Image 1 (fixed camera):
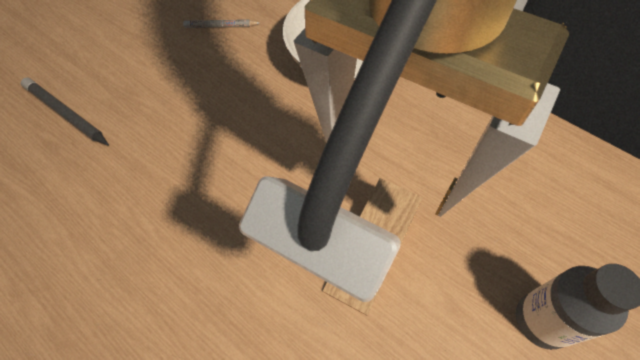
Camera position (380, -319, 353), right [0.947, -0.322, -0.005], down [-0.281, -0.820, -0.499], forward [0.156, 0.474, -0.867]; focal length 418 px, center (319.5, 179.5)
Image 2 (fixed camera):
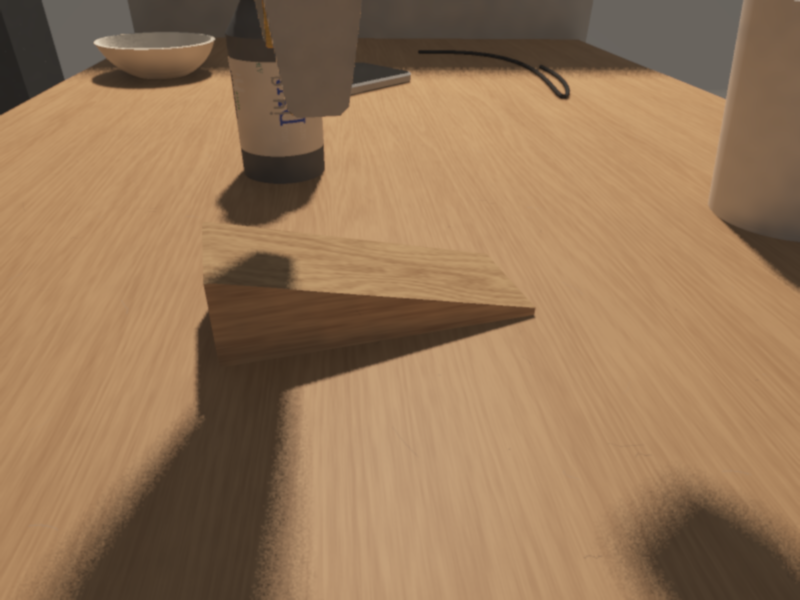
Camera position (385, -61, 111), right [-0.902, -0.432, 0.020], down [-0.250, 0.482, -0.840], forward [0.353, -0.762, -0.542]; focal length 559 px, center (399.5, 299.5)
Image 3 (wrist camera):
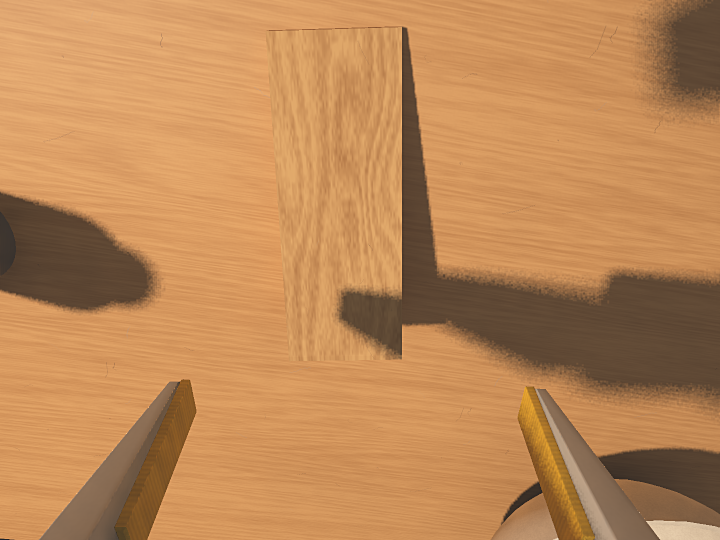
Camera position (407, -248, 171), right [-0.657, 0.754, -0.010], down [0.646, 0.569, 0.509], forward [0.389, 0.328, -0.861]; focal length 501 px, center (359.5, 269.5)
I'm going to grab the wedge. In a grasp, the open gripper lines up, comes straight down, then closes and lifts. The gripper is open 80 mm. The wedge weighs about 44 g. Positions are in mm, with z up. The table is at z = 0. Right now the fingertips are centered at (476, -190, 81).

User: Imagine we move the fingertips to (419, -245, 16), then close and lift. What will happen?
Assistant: The fingers miss it, and close on air.
